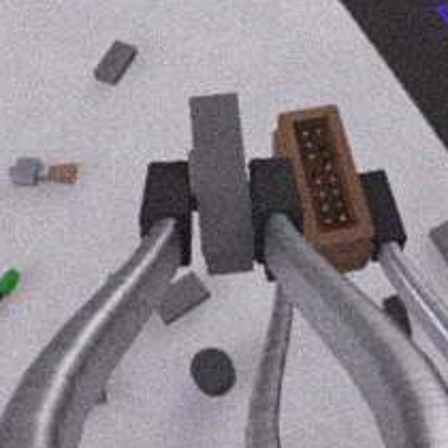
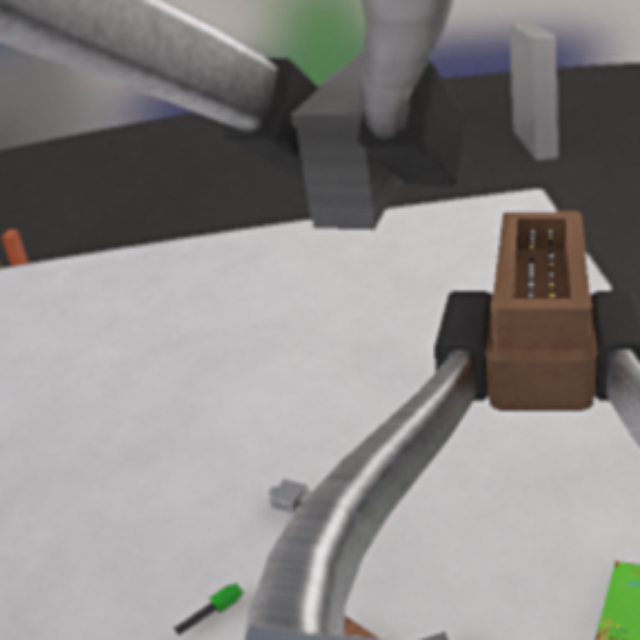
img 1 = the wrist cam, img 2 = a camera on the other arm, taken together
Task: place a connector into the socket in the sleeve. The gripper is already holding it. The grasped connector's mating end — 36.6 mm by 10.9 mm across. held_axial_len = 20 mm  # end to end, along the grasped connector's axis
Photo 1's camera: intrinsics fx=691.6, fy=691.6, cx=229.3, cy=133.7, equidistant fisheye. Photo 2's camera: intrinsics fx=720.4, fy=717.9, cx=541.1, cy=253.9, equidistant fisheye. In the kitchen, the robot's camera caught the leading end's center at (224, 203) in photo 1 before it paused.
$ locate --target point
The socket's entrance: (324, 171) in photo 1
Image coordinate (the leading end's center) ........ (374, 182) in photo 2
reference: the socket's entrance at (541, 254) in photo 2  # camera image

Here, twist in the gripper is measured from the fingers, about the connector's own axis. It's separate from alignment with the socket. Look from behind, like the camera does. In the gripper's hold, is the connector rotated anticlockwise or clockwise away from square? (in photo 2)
It's rotated anticlockwise by 3.4 degrees.
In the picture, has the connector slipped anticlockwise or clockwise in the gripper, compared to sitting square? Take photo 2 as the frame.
anticlockwise
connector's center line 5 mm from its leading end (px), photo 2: (371, 157)
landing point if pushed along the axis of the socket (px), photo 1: (228, 238)
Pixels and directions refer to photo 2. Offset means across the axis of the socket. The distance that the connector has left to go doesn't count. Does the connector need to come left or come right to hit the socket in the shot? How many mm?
Right, 32 mm
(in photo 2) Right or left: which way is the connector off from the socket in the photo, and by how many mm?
Left, 32 mm
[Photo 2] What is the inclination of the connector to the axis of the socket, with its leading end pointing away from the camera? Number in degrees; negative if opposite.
3.4
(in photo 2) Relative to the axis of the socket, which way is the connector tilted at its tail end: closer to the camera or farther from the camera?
closer
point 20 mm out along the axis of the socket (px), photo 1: (329, 136)
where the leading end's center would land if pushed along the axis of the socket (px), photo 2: (386, 289)
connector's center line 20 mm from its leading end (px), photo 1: (220, 169)
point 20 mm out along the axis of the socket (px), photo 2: (541, 166)
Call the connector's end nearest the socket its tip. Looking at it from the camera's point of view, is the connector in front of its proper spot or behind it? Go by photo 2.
front
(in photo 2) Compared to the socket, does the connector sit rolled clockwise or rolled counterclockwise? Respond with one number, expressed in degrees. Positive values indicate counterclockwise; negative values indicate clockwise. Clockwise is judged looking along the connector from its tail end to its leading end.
-4.3
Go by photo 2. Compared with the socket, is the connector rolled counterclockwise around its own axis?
no
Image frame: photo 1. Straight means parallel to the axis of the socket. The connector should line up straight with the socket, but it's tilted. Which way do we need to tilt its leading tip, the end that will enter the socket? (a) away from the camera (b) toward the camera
b
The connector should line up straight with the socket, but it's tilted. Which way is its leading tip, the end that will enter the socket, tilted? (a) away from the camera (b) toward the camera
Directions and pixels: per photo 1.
a
